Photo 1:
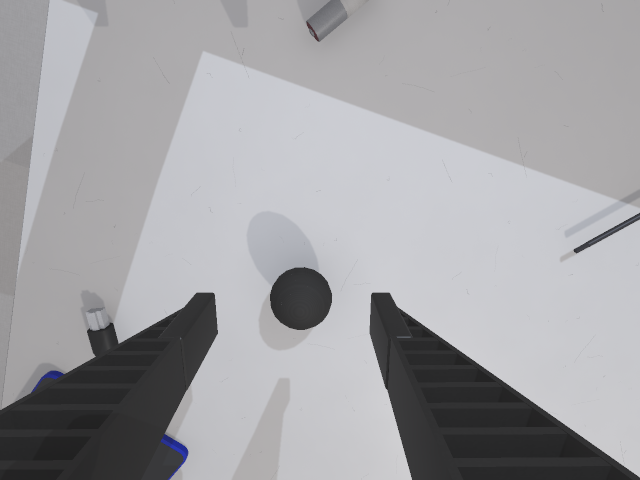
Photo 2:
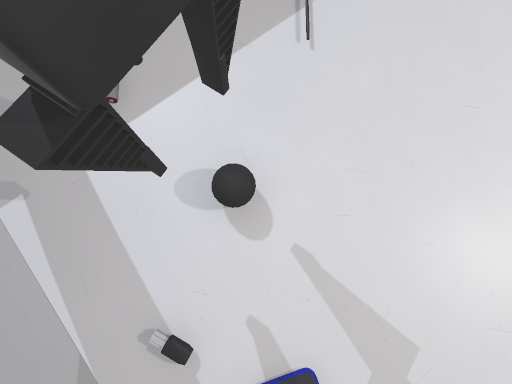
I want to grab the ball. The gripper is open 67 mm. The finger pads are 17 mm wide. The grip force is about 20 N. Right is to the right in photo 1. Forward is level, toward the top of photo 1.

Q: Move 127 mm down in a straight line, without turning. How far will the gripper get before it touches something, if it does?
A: About 119 mm
